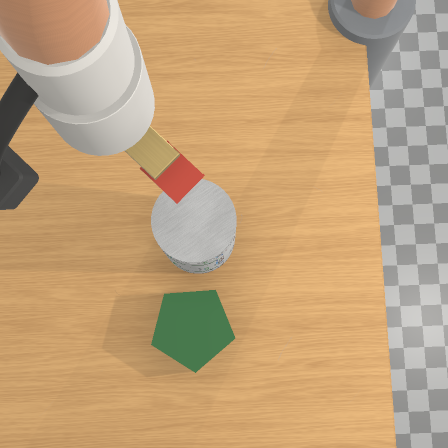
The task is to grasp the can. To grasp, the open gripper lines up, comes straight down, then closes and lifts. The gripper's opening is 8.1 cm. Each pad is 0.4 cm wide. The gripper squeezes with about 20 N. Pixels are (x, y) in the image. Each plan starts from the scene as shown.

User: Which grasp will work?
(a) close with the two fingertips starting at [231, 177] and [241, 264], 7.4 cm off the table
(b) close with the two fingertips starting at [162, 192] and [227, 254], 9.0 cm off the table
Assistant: (b)

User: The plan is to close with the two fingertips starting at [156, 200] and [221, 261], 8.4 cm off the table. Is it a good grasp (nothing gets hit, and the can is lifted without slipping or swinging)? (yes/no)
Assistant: yes

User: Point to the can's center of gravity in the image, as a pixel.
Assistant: [196, 229]

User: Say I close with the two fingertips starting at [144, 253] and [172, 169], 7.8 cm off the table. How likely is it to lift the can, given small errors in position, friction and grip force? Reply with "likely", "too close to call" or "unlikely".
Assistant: unlikely

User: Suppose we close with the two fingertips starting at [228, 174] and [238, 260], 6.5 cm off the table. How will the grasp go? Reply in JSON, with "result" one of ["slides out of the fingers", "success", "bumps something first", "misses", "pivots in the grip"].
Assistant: {"result": "slides out of the fingers"}

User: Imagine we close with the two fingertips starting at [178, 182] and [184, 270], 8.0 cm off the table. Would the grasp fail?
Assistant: No
